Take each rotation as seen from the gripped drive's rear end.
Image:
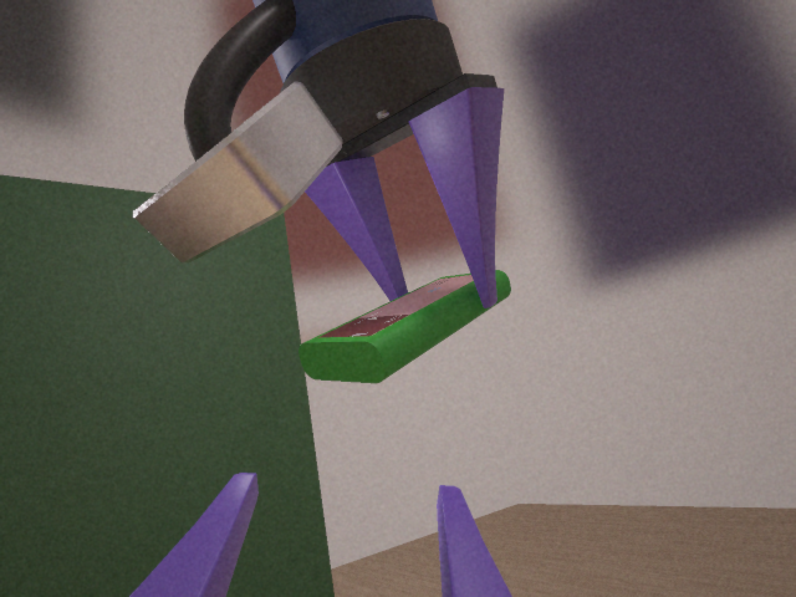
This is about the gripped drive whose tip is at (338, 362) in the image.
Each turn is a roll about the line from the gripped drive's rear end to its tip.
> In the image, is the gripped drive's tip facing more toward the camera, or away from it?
Toward

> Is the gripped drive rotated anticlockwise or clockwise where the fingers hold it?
Anticlockwise

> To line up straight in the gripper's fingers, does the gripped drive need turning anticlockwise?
No
